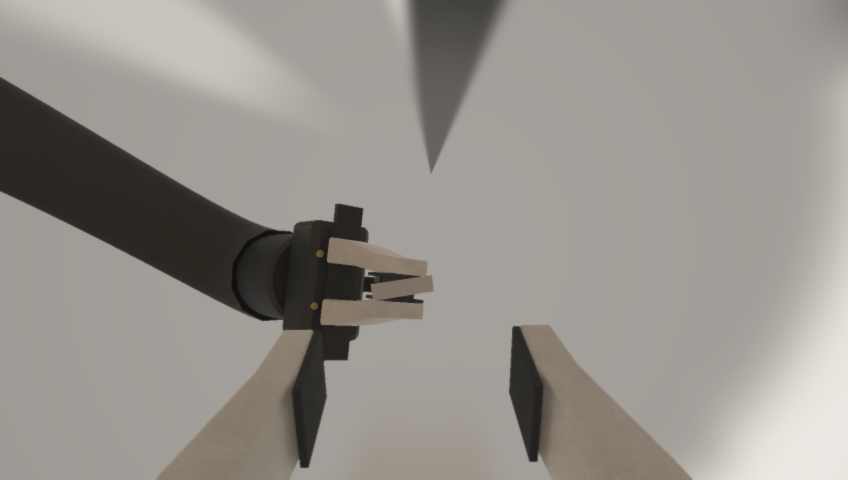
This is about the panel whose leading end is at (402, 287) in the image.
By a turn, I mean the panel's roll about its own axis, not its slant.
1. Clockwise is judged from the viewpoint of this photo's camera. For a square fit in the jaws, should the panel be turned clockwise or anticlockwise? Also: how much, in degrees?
Clockwise, 14°
